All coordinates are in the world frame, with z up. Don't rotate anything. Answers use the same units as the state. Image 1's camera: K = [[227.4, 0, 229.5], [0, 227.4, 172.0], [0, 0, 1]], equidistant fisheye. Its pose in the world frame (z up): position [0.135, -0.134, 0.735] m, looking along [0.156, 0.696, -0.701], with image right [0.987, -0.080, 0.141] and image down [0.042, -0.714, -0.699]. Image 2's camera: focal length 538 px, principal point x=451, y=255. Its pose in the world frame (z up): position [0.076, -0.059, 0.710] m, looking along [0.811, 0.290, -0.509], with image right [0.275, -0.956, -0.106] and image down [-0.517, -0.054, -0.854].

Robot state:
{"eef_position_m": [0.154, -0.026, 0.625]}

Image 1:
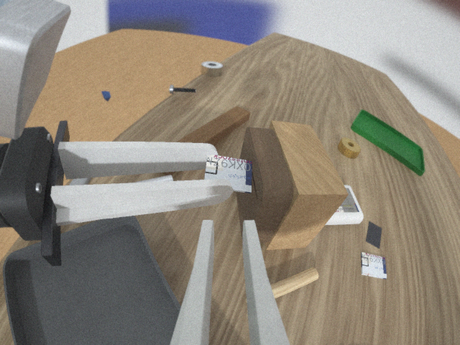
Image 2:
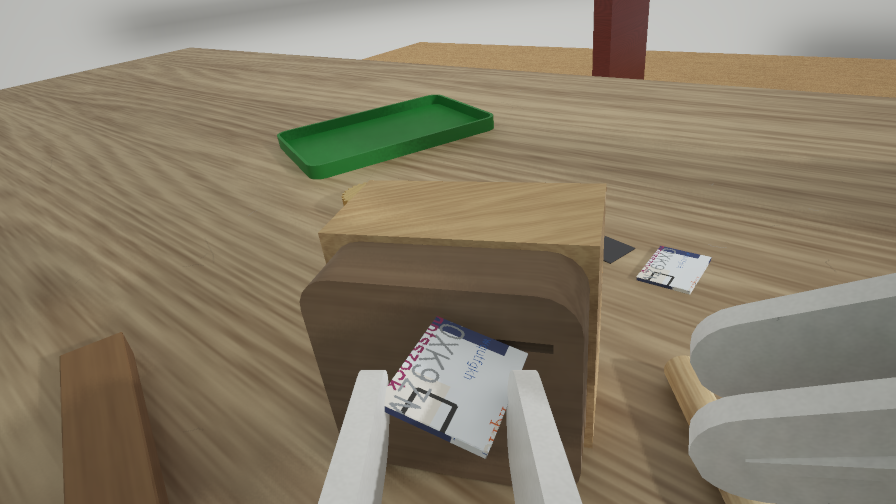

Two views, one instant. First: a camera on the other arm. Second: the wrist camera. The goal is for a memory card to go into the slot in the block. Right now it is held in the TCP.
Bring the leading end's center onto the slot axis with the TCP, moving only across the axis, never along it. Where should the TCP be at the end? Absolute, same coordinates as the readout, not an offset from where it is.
[0.154, -0.031, 0.621]
